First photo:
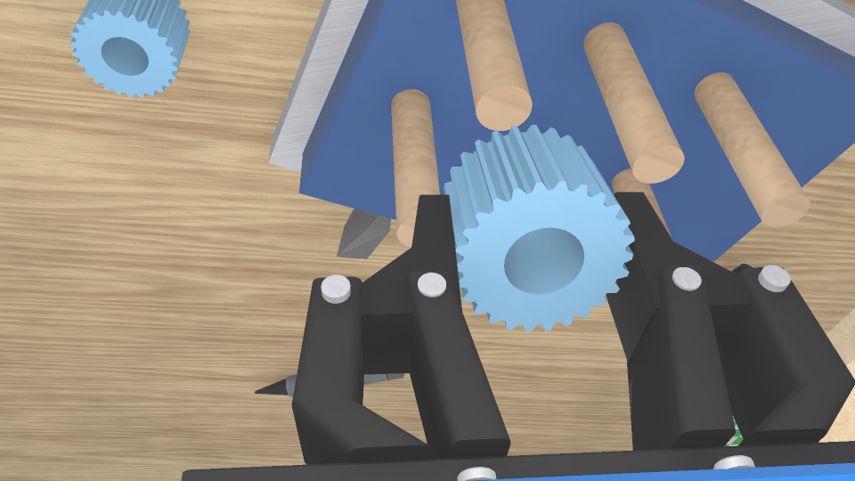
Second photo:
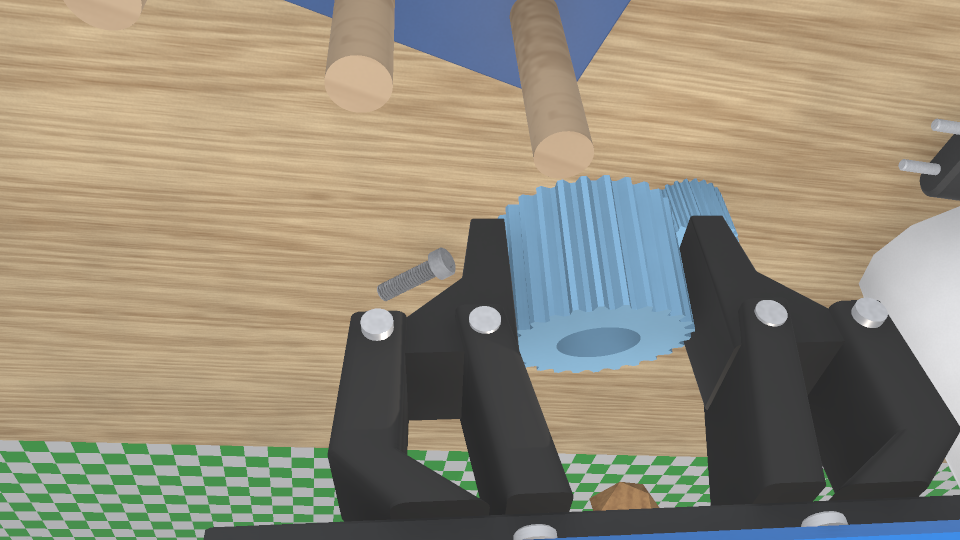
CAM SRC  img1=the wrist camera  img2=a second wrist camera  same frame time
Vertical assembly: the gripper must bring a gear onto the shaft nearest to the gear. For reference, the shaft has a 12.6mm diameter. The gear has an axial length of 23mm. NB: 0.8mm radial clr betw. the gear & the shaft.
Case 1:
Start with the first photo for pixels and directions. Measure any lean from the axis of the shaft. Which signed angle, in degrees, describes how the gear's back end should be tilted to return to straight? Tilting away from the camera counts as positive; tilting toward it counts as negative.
+15°
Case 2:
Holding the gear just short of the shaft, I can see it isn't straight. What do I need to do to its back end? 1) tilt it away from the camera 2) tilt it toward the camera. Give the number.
1
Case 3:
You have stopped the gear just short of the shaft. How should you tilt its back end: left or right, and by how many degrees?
Left, 4°
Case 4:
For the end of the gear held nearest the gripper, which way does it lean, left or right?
right
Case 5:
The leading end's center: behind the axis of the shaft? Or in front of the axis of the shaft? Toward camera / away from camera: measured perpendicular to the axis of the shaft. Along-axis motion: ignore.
Behind
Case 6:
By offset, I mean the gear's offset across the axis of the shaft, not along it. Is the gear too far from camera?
Yes
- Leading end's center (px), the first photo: [520, 197]
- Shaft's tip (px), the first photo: [504, 108]
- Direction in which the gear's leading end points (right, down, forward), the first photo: [-0.07, -0.54, 0.84]
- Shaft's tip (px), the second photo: [563, 155]
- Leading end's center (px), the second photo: [582, 223]
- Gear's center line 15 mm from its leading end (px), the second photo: [592, 298]
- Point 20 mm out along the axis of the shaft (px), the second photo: [578, 223]
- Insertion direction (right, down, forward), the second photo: [-0.06, -0.75, 0.66]
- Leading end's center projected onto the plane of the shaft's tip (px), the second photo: [564, 139]
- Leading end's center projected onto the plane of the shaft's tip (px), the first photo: [503, 123]
